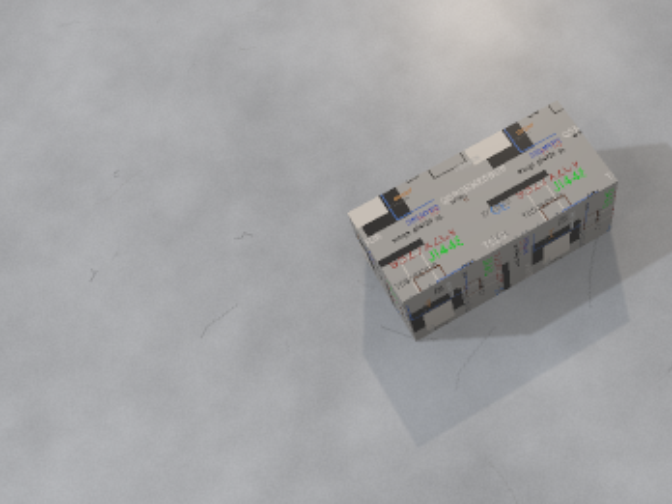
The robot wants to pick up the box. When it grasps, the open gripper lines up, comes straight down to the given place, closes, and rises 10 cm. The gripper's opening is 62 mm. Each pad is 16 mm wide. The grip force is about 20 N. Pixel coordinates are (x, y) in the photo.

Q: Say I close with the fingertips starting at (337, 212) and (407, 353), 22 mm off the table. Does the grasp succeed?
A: Yes
